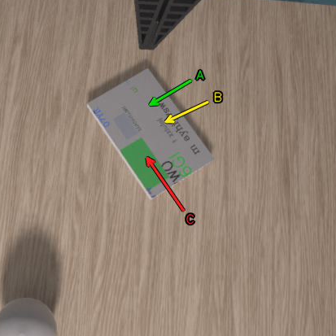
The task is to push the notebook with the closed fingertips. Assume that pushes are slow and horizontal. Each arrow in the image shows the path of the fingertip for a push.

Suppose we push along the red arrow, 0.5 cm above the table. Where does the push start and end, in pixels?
From (183, 210) to (147, 158)

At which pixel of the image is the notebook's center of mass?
(148, 132)

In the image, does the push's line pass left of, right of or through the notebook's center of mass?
Left of it

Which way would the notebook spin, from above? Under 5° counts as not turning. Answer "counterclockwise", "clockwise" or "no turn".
clockwise
